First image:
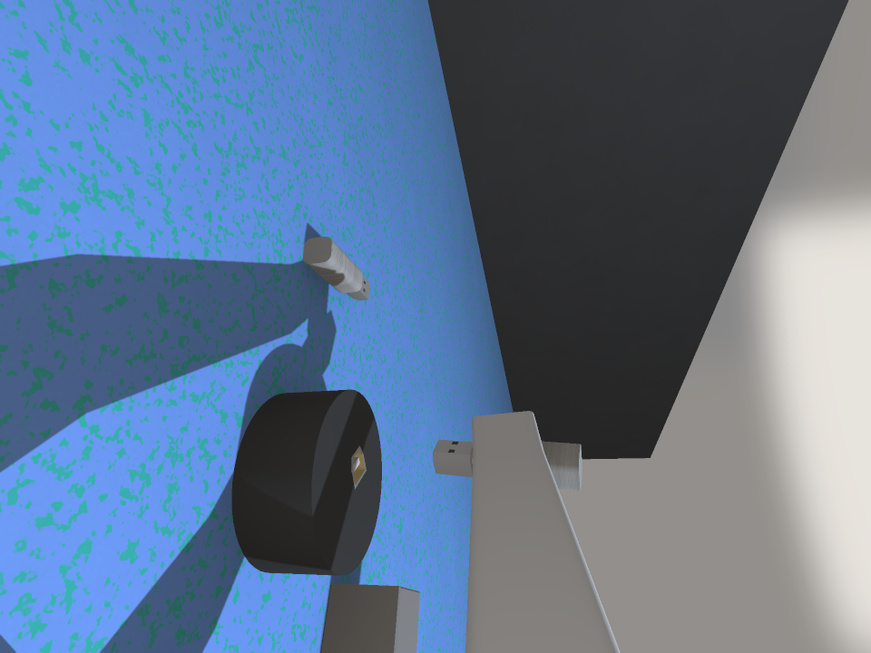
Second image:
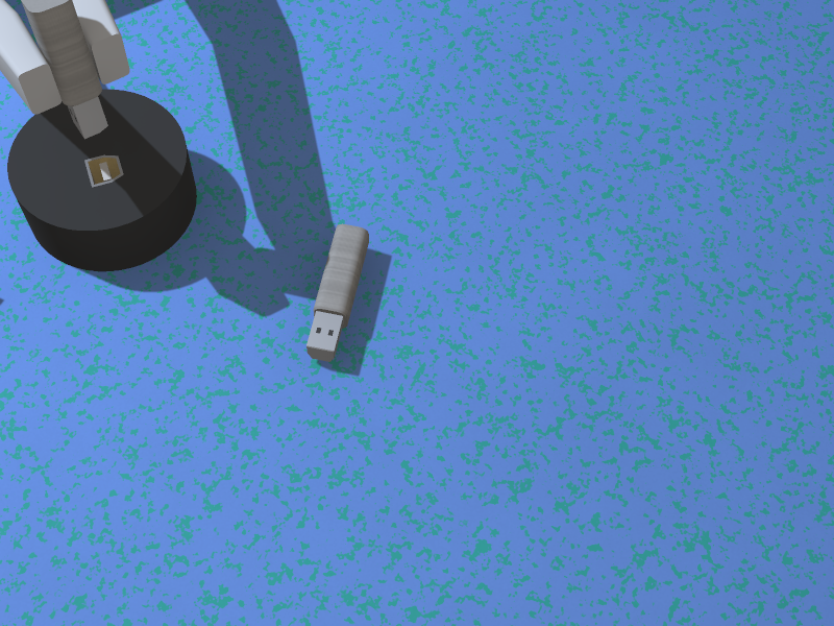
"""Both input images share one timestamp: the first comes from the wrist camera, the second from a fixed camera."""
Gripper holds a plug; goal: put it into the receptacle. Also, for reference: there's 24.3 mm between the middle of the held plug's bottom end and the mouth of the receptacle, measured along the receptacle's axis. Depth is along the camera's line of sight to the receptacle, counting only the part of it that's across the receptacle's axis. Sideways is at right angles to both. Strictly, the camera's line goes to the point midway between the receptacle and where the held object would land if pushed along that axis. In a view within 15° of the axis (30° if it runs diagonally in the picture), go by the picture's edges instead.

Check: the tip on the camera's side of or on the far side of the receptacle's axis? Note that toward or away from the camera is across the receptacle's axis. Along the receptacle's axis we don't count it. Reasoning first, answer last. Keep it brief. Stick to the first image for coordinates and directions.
The first image: tip at x=437, y=455, receptacle at x=358, y=465
The second image: tip at x=91, y=126, receptacle at x=104, y=169
Let g be the gap along the axis, d the offset away from the first image's camera, and s the offset downward in the first image
s ≈ -2.7 mm
In the first image it looks 23.7 mm out along the axis: 0.93 g + 0.38 d = 23.7
In the second image it looks 12.0 mm out along the axis: 0.62 g - 0.66 d + 0.42 s = 12.0
Solving: g = 24.3 mm, d = 2.9 mm
=> Far side
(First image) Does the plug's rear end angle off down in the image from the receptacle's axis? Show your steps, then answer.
Tip at x=437, y=455
30 mm back along its center line: x=537, y=463
If it were straight, that would be at x=538, y=453
The difference has a component of 10.7 px down in the image
At about 3.66 px/mm, that's 10.7 / 3.66 = 2.9 mm
Its rear end leans asin(2.9 / 30) = 6° that way, so its tip points up in the image
=> Yes
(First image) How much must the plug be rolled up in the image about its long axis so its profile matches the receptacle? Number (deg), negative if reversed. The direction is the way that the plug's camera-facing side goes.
+12
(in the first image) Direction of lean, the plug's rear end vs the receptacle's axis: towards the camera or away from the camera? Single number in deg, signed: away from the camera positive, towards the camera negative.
-8
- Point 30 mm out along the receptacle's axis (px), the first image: x=454, y=464
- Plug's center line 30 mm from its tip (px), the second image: x=59, y=35
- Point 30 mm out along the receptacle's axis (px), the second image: x=81, y=101
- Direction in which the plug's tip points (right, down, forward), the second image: [0.03, 0.61, 0.79]
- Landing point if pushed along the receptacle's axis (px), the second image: x=110, y=179
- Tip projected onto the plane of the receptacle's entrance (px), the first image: x=362, y=456
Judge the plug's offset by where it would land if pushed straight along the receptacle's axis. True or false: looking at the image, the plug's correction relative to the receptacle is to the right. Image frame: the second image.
False
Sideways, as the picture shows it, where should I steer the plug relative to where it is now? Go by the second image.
Further left
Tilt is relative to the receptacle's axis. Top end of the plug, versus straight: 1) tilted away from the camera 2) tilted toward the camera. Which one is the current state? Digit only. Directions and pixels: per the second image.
1
